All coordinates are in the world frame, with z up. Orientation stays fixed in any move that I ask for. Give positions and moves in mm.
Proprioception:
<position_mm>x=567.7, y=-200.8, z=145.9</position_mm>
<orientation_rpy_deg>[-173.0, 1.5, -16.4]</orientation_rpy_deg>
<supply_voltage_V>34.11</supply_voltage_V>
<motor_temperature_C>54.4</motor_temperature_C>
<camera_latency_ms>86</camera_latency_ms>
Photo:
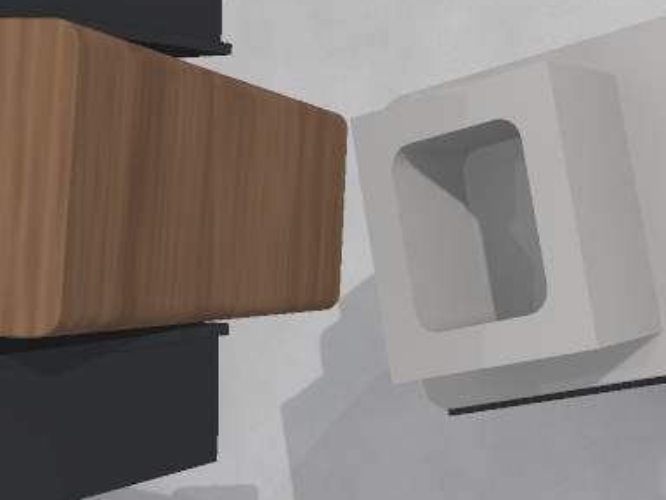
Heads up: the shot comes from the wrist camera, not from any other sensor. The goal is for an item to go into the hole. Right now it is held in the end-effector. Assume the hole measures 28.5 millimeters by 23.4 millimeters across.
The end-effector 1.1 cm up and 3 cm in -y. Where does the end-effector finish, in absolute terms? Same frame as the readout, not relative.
x=567.7, y=-230.8, z=156.9
